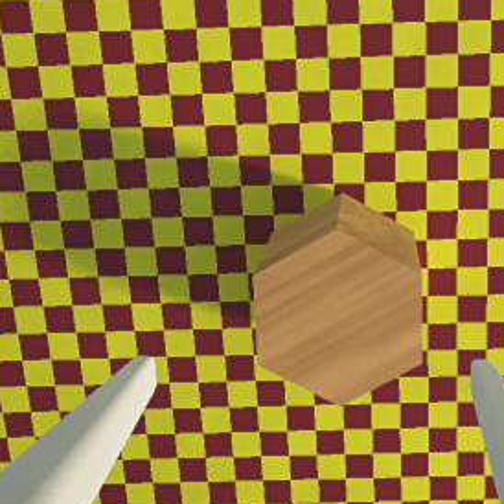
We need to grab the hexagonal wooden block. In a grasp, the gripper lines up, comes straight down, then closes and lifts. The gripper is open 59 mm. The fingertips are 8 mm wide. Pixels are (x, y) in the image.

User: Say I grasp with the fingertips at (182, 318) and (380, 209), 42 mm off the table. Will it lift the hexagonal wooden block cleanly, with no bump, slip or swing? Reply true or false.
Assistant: false
